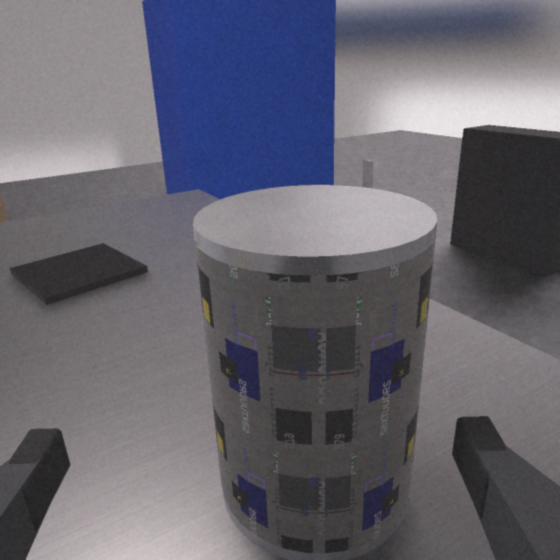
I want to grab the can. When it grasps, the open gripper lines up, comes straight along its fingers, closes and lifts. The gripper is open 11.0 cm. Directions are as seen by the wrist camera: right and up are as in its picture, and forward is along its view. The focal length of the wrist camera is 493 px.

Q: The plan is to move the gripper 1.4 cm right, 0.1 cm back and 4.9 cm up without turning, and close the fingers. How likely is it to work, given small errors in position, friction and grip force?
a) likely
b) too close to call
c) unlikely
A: b

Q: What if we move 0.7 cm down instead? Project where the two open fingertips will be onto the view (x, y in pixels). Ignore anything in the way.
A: (66, 471) and (453, 460)

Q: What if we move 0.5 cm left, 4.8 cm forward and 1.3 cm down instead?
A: (108, 438) and (397, 430)
